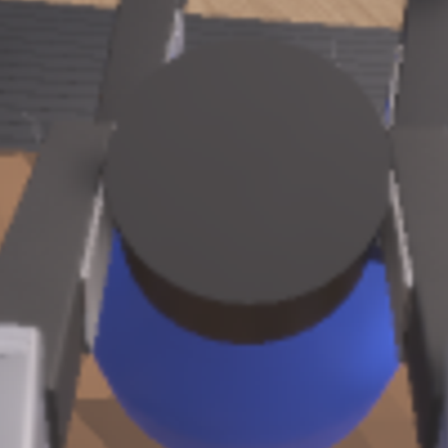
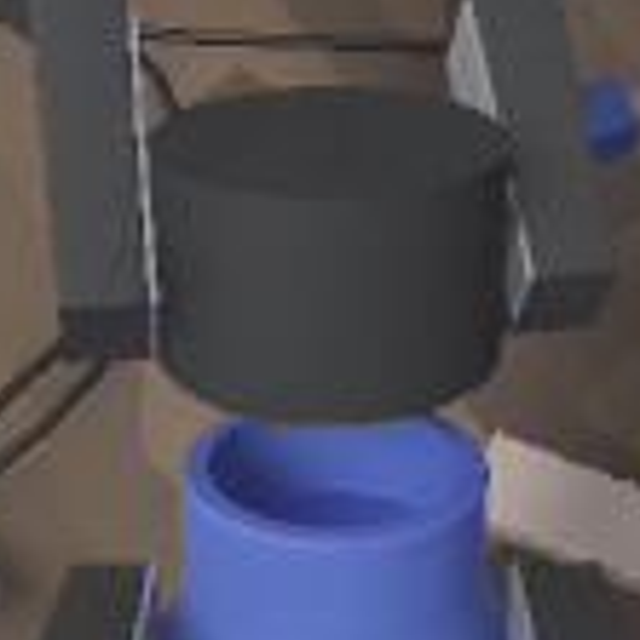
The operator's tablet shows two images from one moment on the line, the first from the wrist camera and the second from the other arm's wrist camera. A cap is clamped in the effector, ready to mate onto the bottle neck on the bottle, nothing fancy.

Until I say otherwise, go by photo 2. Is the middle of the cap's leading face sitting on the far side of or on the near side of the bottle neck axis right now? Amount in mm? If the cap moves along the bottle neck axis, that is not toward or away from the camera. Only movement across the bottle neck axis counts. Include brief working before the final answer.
Photo 2: leading end at (329, 345), bottle neck at (334, 461)
Photo 1: leading end at (246, 223), bottle neck at (251, 205)
Let g be the gap along the axis, d the offset away from photo 2's camera, and s the offset to the right in photo 2
s ≈ -0.5 mm
In photo 2 it looks 12.0 mm out along the axis: 0.87 g + 0.5 d = 12.0
In photo 1 it looks -2.6 mm out along the axis: 0.33 g - 0.93 d + 0.15 s = -2.6
Solving: g = 10.2 mm, d = 6.3 mm
=> 6.3 mm to the far side

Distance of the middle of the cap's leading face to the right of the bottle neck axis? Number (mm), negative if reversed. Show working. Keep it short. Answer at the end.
Leading end at (329, 345), bottle neck at (334, 461)
Gap along the axis ≈ 10.3 mm
Pushed straight on, it lands at (329, 432)
Its miss has a component of 4.4 px left
Scale that way ≈ 9.61 px/mm
Offset = 4.4 / 9.61 = 0.5 mm
=> -0.5
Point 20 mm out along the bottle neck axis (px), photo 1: (252, 157)
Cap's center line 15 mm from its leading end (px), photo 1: (248, 187)
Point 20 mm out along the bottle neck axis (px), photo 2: (334, 284)
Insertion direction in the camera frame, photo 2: [0.00, 0.95, 0.32]
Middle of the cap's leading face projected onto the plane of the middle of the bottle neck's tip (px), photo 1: (246, 244)
